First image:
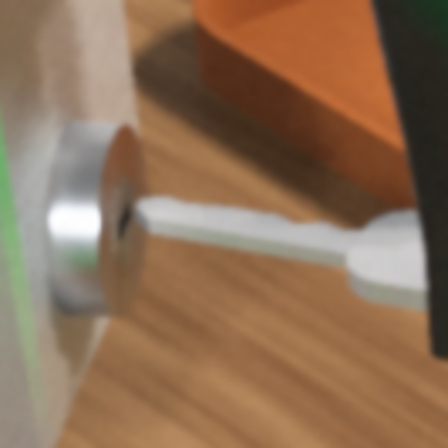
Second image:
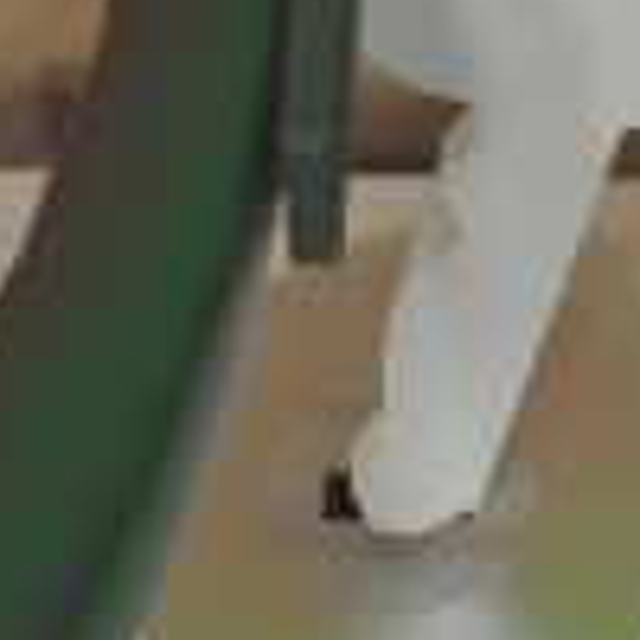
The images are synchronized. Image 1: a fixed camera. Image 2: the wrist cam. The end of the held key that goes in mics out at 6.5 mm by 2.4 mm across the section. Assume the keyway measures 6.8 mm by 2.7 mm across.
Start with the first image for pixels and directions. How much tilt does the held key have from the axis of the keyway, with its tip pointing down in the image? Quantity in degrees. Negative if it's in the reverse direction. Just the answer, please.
-7
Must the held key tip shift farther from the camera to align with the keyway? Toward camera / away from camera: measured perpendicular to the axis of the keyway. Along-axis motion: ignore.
yes
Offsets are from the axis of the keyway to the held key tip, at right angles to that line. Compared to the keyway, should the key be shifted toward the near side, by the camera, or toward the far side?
Toward the far side, 1.2 mm.
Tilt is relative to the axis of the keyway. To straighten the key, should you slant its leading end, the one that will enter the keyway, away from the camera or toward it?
toward
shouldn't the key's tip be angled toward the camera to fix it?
yes
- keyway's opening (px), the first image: x=123, y=221
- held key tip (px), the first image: x=139, y=209
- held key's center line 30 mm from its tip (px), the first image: x=345, y=246
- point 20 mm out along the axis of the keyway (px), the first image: x=269, y=230
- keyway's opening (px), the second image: x=397, y=496
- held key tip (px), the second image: x=394, y=508
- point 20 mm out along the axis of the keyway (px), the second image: x=383, y=235
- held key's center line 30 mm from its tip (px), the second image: x=536, y=109
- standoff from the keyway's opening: 2.4 mm
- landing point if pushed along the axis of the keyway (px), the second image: x=396, y=537
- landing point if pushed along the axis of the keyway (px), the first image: x=121, y=208
